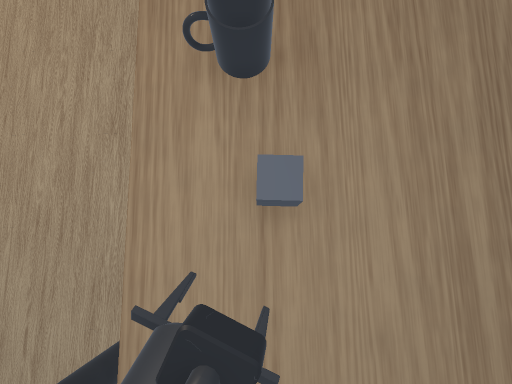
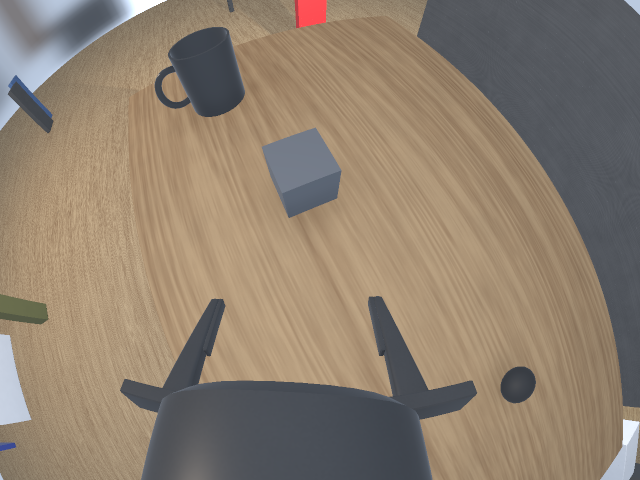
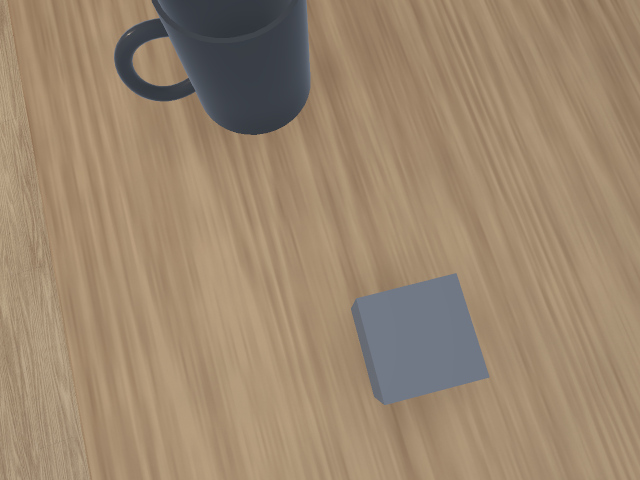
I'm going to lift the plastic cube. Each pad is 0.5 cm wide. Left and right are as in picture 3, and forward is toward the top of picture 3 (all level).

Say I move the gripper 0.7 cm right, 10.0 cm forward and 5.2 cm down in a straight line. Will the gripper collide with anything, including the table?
No.
